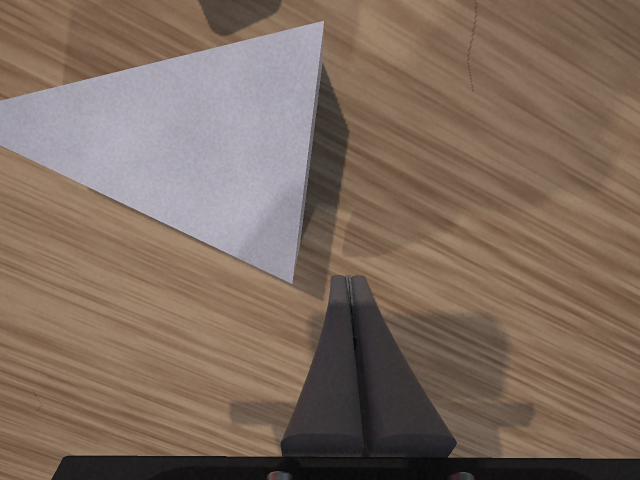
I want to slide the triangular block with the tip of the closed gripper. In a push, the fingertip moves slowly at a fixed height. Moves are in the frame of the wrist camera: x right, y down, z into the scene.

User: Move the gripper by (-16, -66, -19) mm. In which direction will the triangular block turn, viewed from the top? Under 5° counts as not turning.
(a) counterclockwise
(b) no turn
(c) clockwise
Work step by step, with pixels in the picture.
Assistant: The push goes from (347, 284) to (297, 65).
In the picture, it goes mostly up.
The center of mass is at (211, 149). Projected to the push's height, it's at (216, 149).
The push's line passes right of the center of mass.
Pushing up, right of the center of mass, turns it counterclockwise.
Answer: a
